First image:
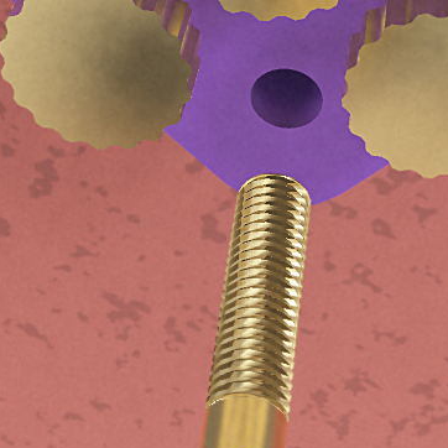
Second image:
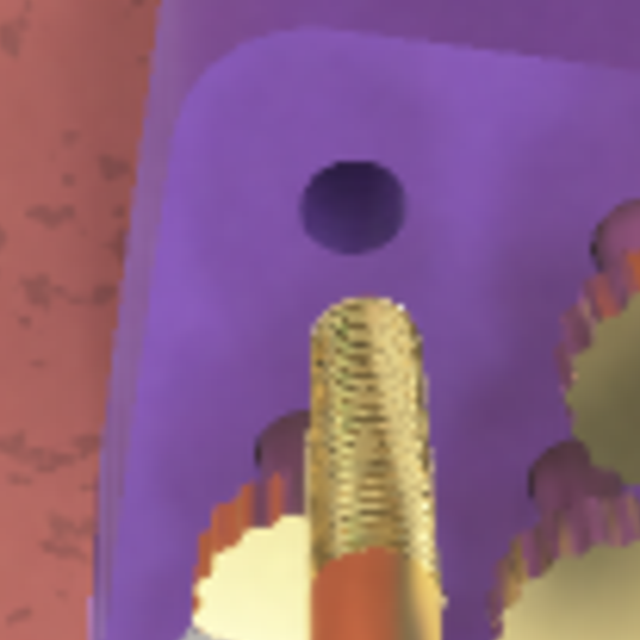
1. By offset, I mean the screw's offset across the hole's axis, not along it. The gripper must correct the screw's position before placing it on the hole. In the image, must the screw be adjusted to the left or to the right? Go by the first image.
To the left
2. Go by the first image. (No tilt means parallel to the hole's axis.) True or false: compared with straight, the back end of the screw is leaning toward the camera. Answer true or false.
false
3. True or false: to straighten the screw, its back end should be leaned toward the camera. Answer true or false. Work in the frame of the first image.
true
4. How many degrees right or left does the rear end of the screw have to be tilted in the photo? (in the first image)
2° left.
